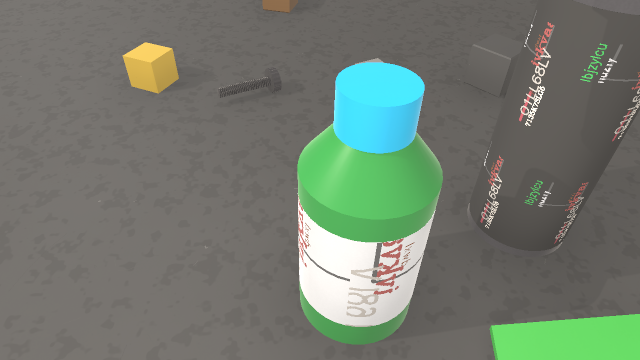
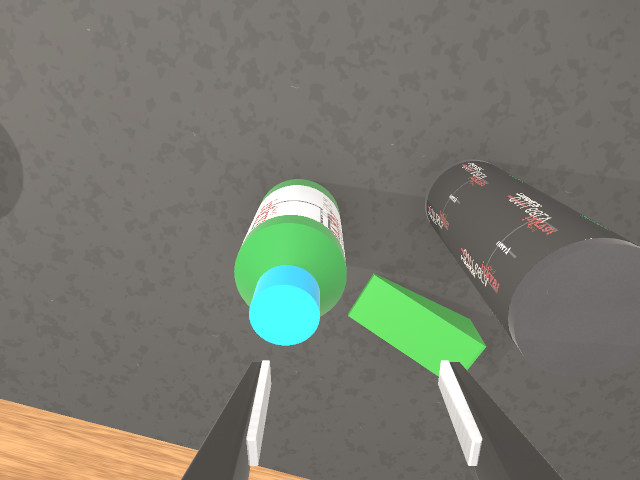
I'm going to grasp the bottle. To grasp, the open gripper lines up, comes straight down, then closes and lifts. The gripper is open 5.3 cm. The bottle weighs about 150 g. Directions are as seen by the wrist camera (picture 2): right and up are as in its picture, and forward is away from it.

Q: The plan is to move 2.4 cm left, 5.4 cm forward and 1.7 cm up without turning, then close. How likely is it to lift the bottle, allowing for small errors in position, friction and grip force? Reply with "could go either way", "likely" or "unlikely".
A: likely

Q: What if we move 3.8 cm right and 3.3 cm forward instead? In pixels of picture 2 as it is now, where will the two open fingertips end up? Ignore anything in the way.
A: [377, 345] and [511, 345]

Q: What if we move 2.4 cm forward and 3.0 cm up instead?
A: [278, 270] and [420, 269]

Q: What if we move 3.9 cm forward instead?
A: [282, 341] and [411, 341]
